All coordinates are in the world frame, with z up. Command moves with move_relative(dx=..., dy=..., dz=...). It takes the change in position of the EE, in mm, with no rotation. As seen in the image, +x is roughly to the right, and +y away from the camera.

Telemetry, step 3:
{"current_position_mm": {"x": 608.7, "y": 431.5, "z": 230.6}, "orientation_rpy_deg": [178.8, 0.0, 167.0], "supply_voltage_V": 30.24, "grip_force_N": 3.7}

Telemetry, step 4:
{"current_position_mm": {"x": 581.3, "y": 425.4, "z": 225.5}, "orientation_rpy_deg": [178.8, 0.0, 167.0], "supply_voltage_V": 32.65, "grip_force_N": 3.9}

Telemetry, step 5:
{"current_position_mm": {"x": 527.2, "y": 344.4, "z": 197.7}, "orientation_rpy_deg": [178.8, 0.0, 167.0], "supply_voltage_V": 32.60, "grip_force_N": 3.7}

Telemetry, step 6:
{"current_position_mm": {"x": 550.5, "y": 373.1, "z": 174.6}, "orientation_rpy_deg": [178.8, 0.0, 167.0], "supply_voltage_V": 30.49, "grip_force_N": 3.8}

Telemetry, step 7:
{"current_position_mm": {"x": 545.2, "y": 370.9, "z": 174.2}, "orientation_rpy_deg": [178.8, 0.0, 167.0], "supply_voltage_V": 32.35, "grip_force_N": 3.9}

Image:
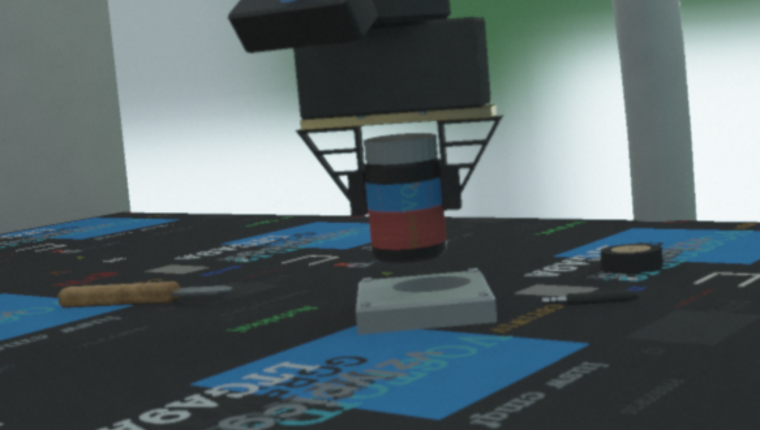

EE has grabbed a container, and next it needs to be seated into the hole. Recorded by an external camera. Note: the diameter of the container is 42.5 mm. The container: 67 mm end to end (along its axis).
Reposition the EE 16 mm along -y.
move_relative(dx=0.0, dy=-16.0, dz=0.0)

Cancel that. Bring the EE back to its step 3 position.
move_relative(dx=63.5, dy=60.6, dz=56.4)
